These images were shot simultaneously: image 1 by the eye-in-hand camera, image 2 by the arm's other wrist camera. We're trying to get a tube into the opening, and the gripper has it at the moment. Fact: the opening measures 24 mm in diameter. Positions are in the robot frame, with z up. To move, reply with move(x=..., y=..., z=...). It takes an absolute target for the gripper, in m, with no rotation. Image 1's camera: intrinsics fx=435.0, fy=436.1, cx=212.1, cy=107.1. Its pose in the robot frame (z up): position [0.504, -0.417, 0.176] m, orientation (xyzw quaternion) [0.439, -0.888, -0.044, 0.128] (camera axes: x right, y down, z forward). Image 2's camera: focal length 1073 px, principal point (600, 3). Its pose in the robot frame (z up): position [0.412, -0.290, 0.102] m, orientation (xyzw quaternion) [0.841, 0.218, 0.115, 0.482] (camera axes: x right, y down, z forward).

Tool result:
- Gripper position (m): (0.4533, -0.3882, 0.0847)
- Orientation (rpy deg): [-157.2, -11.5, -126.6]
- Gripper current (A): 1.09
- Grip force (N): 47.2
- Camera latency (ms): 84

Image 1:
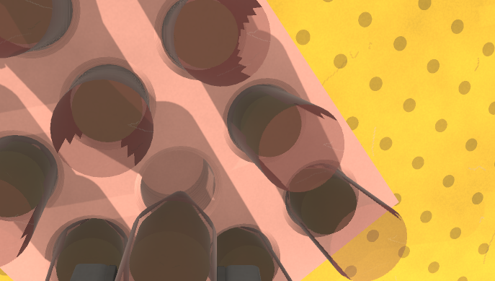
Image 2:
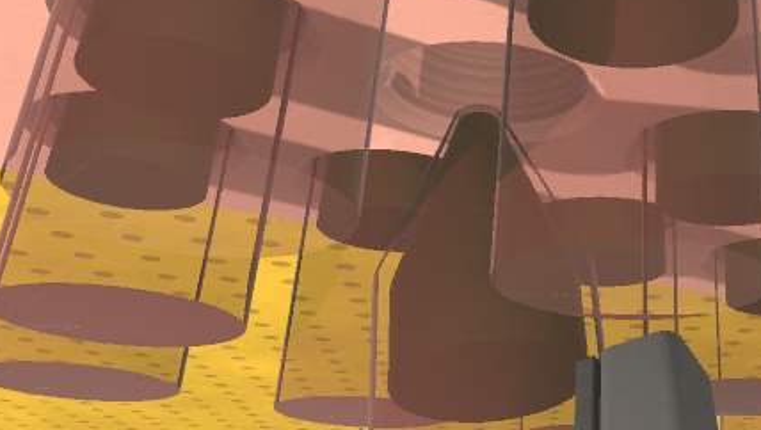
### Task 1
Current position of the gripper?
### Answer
(0.4533, -0.3882, 0.0847)

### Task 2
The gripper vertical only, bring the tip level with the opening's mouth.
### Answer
move(x=0.4533, y=-0.3882, z=0.0811)

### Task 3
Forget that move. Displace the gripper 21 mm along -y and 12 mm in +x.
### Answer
move(x=0.4653, y=-0.4092, z=0.0847)
